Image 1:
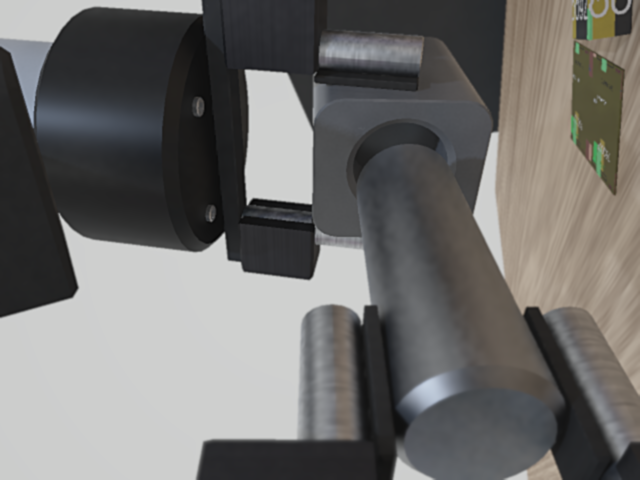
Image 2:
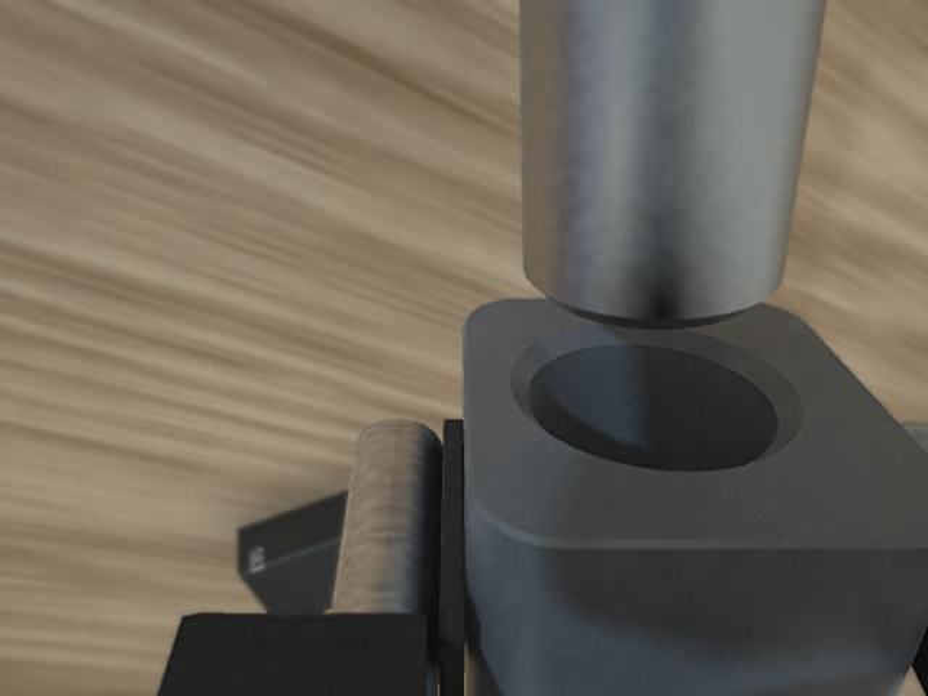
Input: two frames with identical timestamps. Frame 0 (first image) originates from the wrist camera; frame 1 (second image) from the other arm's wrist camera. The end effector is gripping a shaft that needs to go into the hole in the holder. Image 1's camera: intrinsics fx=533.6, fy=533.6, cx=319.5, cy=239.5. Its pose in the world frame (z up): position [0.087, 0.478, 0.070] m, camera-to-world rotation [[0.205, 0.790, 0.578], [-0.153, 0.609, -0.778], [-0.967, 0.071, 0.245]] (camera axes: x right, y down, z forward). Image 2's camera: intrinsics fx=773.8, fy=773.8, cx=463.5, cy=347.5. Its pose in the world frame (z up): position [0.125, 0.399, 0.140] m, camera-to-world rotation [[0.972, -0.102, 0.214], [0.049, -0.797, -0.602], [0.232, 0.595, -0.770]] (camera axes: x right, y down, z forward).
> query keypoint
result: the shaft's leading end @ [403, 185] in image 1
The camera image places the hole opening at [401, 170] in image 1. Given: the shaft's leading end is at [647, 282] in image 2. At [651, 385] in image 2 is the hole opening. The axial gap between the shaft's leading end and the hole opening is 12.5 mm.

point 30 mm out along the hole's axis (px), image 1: [417, 232]
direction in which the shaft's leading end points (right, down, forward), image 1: [0.00, -0.54, 0.84]
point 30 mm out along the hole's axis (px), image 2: [693, 97]
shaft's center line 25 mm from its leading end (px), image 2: [666, 7]
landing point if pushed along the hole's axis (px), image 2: [633, 390]
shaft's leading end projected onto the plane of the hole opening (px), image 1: [397, 162]
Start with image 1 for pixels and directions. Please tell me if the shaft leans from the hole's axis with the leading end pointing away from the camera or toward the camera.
away
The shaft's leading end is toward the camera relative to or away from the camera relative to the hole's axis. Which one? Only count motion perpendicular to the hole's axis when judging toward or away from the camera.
toward
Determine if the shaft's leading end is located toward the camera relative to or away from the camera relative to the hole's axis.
toward
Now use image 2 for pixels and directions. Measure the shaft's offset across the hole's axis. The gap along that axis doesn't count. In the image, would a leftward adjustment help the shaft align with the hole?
No
